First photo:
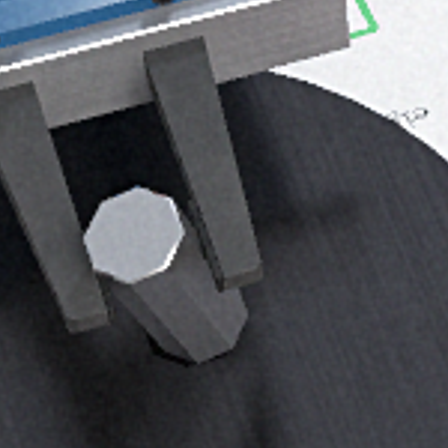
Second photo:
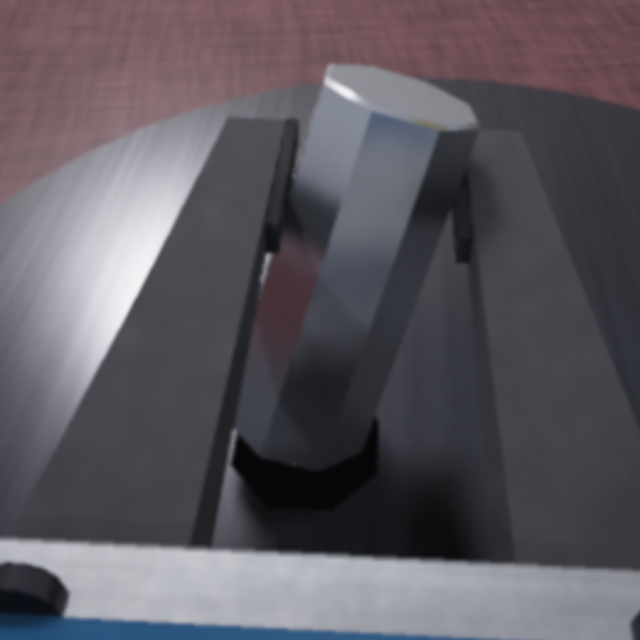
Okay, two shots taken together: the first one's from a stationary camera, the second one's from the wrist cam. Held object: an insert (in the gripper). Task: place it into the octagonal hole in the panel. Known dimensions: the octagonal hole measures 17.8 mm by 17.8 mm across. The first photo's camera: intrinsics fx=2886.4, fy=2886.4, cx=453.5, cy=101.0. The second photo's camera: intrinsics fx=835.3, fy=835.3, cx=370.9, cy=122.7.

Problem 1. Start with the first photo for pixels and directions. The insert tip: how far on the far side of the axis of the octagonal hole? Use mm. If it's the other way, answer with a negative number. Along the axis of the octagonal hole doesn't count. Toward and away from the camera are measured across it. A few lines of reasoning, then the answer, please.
The first photo: leading end at (201, 318), octagonal hole at (193, 327)
The second photo: leading end at (294, 418), octagonal hole at (306, 442)
Let g be the gap along the axis, d the offset away from the first photo's camera, and s the offset to the right in the first photo
s ≈ 1.7 mm
In the first photo it looks 1.4 mm out along the axis: 0.65 g + 0.76 d = 1.4
In the second photo it looks 2.8 mm out along the axis: 0.58 g - 0.79 d + 0.18 s = 2.8
Solving: g = 3.1 mm, d = -0.8 mm
Answer: -0.8
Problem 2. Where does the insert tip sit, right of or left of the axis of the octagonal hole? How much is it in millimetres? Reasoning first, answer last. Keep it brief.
Leading end at (201, 318), octagonal hole at (193, 327)
Gap along the axis ≈ 3.1 mm
Pushed straight in, it lands at (203, 328)
Its miss has a component of 9.4 px right
Scale that way ≈ 5.36 px/mm
Offset = 9.4 / 5.36 = 1.8 mm
Answer: 1.8 mm right
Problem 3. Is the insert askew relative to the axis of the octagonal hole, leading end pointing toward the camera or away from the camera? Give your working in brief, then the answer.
Leading end at (201, 318)
30 mm back along its center line: (154, 261)
If it were straight, that would be at (183, 210)
The difference has a component of 37.0 px toward the camera
At about 4.14 px/mm, that's 37.0 / 4.14 = 8.9 mm
Its top leans asin(8.9 / 30) = 17° that way, so its leading end points away from the camera
Answer: away
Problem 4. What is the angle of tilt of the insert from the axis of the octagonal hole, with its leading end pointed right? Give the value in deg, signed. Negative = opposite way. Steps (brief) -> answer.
Leading end at (201, 318)
30 mm back along its center line: (154, 261)
If it were straight, that would be at (183, 210)
The difference has a component of 36.2 px left
At about 5.63 px/mm, that's 36.2 / 5.63 = 6.4 mm
Its top leans asin(6.4 / 30) = 12° that way, so its leading end points right
Answer: 12
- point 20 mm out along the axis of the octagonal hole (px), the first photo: (181, 257)
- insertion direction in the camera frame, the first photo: [0.05, 0.70, 0.72]
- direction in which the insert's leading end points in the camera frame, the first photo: [0.20, 0.40, 0.89]
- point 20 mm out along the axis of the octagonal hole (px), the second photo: (306, 329)
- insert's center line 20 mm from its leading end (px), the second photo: (341, 278)
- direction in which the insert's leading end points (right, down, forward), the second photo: [-0.30, 0.91, 0.29]
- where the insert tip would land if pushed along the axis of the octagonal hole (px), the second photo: (294, 434)
